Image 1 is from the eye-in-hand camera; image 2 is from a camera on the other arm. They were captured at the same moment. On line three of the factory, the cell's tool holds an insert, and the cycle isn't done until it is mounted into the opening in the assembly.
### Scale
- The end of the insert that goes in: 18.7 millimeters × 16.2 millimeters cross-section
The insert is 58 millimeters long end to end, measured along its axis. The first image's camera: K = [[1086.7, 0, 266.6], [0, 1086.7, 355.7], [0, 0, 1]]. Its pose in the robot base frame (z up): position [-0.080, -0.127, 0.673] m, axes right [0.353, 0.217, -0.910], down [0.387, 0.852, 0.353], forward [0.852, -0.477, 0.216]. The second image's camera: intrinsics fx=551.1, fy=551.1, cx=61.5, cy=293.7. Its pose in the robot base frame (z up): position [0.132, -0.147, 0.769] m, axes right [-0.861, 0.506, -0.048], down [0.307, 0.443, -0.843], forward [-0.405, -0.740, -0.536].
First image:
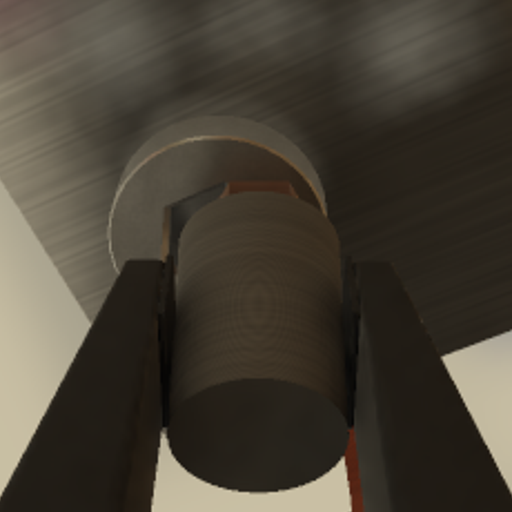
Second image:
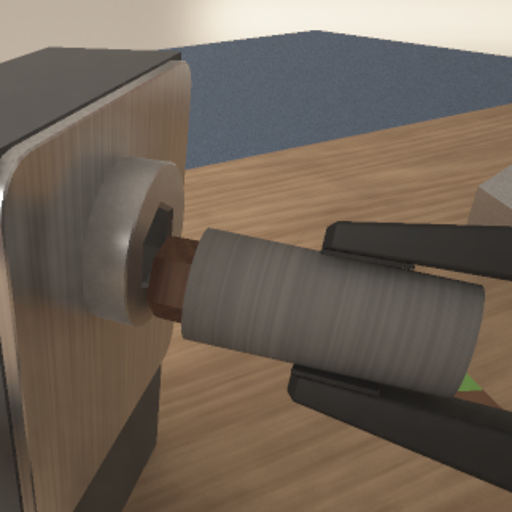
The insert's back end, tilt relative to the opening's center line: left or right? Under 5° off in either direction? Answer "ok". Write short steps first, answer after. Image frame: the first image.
Leading end at (259, 225)
50 mm back along its center line: (258, 400)
If it were straight, that would be at (258, 400)
The difference has a component of 0.0 px left
At about 8.17 px/mm, that's 0.0 / 8.17 = 0.0 mm
Its back end leans asin(0.0 / 50) = 0° that way
=> ok
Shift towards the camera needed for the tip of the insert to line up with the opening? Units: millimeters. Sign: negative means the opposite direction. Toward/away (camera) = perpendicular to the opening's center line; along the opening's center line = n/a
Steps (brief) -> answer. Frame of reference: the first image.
The first image: leading end at (259, 225), opening at (218, 241)
The second image: leading end at (160, 276), opening at (158, 246)
Let g be the gap along the axis, d the offset away from the first image's camera, and s the offset to the right in the first image
s ≈ 6.5 mm
In the first image it looks -3.1 mm out along the axis: 0.44 g + 0.9 d - 0.04 s = -3.1
In the second image it looks 1.8 mm out along the axis: 0.96 g - 0.29 d + 0.01 s = 1.8
Solving: g = 0.7 mm, d = -3.5 mm
=> -3.5
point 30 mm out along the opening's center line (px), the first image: (211, 336)
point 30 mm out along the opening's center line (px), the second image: (304, 275)
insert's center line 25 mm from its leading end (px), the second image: (276, 301)
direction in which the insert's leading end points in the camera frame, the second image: [-0.88, -0.22, 0.43]
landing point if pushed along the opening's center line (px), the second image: (157, 275)
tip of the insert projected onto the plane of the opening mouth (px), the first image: (259, 223)
